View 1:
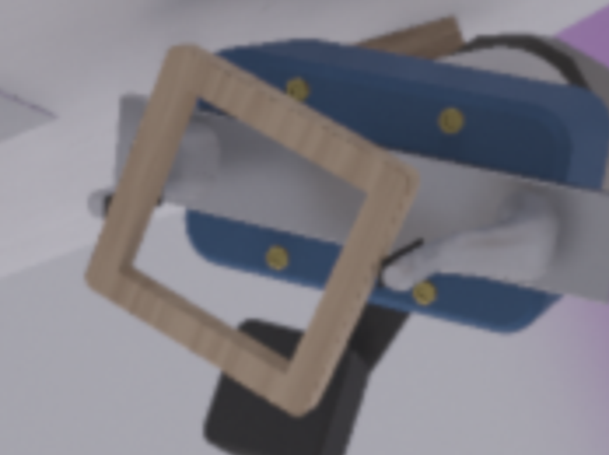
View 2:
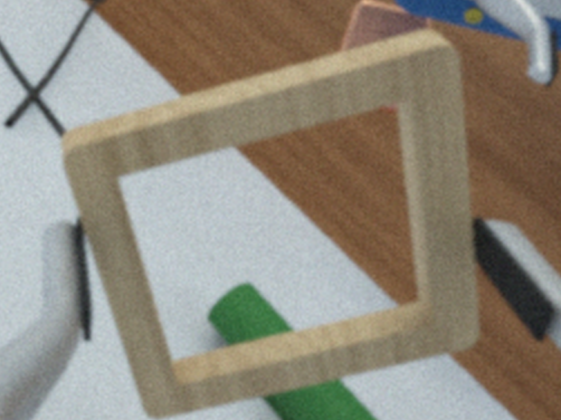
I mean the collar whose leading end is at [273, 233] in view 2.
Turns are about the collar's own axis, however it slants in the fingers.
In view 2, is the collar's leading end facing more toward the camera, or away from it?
Away
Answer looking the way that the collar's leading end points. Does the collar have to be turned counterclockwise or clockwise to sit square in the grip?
Clockwise
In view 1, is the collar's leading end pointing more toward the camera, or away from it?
Toward
